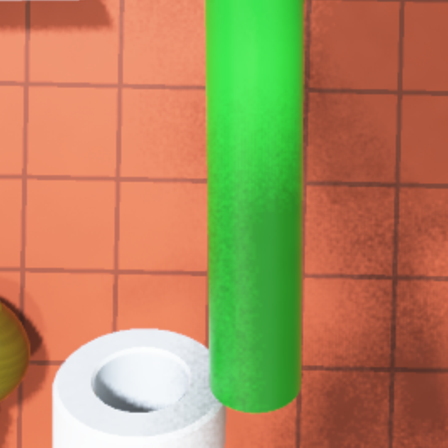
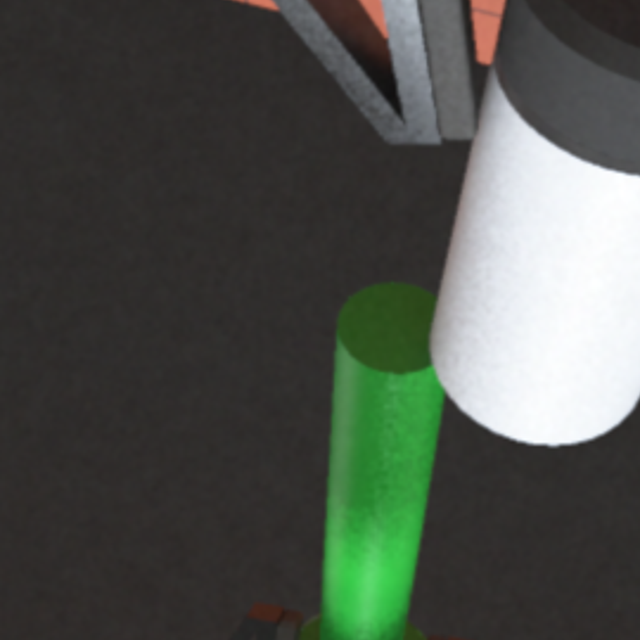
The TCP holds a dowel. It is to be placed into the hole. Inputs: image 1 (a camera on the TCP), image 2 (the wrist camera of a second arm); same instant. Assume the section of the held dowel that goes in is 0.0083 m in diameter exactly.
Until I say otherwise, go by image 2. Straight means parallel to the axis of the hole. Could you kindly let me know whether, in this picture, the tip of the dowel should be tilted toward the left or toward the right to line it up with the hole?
The tip should be tilted toward the right.
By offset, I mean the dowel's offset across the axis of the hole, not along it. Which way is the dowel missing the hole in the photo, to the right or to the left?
It's missing it to the left.
